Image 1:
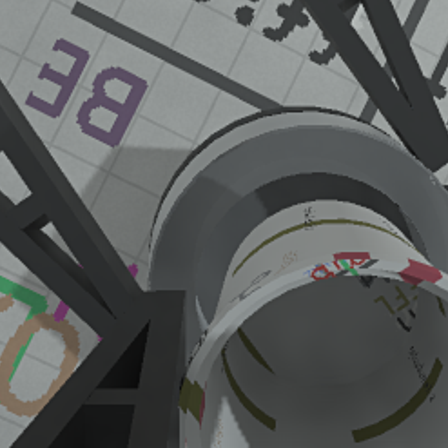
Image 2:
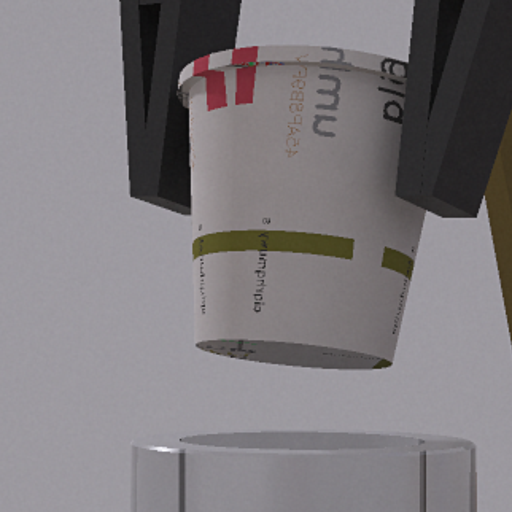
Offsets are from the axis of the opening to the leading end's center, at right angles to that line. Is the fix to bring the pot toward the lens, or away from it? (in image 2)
Away from the lens, 1.6 mm.

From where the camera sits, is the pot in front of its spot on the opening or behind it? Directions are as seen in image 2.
in front

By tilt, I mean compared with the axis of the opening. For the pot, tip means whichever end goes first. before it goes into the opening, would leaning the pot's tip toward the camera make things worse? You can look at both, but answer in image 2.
yes

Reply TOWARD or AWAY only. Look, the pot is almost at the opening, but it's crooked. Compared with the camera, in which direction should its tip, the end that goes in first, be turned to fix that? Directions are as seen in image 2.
AWAY

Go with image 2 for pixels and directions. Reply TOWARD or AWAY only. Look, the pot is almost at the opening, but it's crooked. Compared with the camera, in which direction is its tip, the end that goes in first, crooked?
TOWARD

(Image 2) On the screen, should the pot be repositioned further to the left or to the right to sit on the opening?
It should be repositioned further to the right.

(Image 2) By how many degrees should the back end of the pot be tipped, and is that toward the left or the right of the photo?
5°, toward the left.
